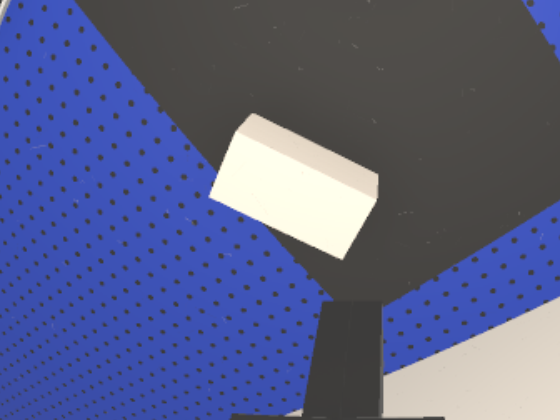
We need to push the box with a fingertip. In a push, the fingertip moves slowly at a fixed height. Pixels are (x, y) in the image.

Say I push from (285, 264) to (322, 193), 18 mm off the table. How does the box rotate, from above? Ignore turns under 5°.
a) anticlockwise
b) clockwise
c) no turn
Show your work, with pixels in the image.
In the image, it goes mostly up.
The center of mass is at (295, 185).
The push's line passes right of the center of mass.
Pushing up, right of the center of mass, turns it counterclockwise.
Answer: a
